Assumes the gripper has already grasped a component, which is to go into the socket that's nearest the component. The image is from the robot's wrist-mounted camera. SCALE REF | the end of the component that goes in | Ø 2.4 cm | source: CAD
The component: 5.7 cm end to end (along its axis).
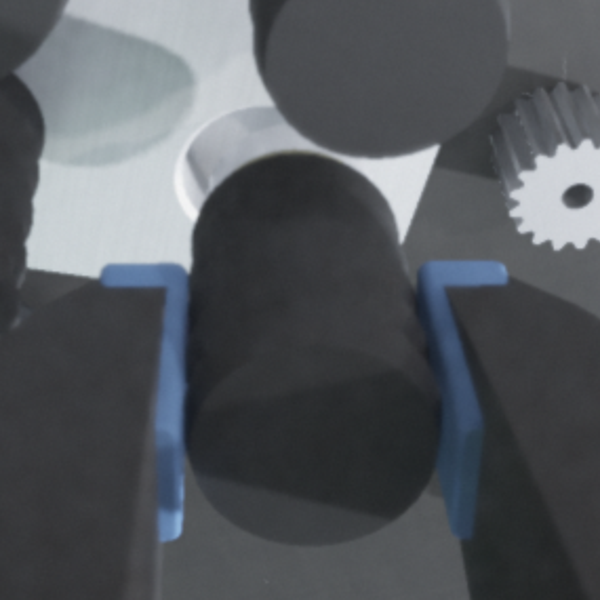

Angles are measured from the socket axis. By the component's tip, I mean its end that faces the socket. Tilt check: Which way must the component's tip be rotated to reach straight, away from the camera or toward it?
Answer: The tip must be rotated 10° toward the camera.
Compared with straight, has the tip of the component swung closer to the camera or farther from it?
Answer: farther
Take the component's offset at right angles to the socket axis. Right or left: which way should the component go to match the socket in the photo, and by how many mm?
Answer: Left, 3.8 mm
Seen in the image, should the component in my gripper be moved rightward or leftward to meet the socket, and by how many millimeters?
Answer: Leftward, 3.8 mm
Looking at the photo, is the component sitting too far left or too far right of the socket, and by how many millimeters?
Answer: Too far right, 3.8 mm
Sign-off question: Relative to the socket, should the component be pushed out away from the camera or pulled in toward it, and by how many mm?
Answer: Out away from the camera, 5.1 mm
